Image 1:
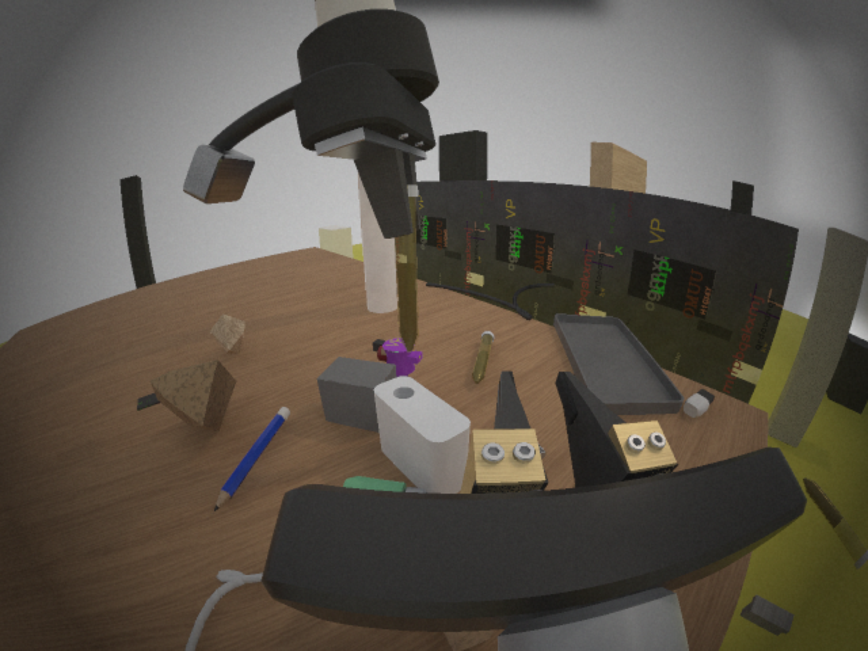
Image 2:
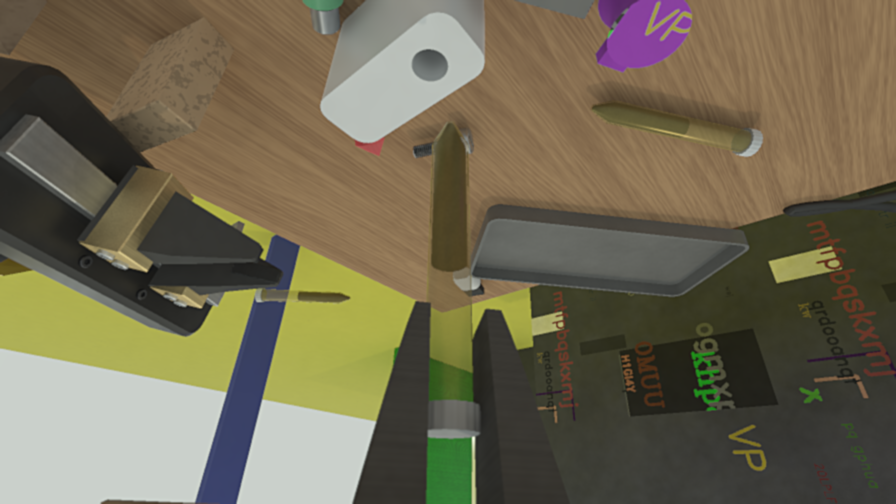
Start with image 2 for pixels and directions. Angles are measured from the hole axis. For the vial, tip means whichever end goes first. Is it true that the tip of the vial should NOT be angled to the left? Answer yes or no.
yes

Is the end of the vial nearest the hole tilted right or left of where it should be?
left

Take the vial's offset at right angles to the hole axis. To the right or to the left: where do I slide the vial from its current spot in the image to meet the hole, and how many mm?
To the left, 9 mm

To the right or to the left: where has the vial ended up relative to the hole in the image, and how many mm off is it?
To the right, 9 mm

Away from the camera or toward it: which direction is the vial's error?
Away from the camera.
